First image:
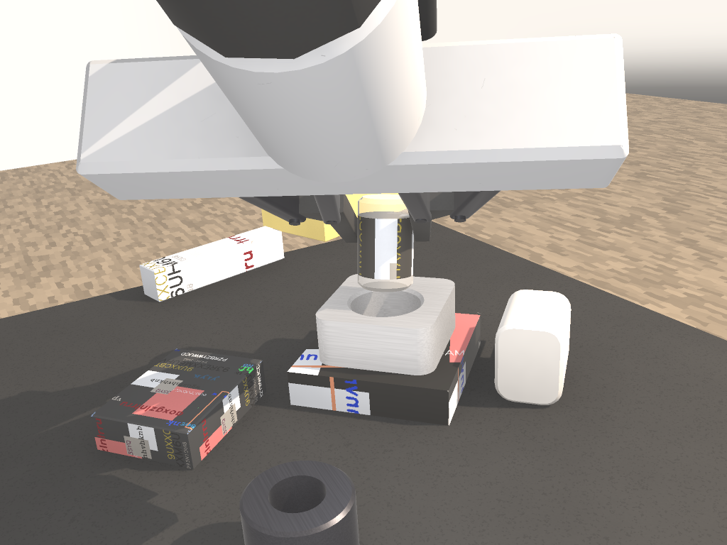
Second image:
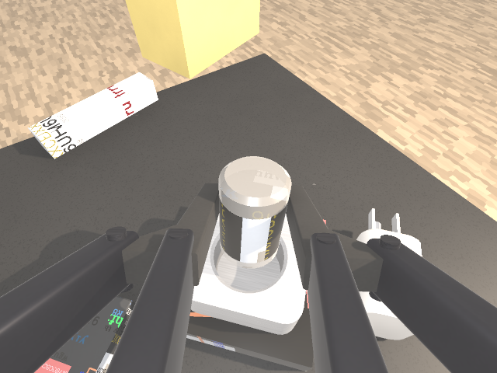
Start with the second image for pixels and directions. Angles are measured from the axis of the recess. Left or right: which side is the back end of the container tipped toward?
Right
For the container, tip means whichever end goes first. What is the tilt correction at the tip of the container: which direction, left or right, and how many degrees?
Right, 3°
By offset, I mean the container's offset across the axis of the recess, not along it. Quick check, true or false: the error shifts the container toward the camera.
False
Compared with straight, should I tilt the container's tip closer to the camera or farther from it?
Farther from the camera.
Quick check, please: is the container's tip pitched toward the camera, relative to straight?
Yes
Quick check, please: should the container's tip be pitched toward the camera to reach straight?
No
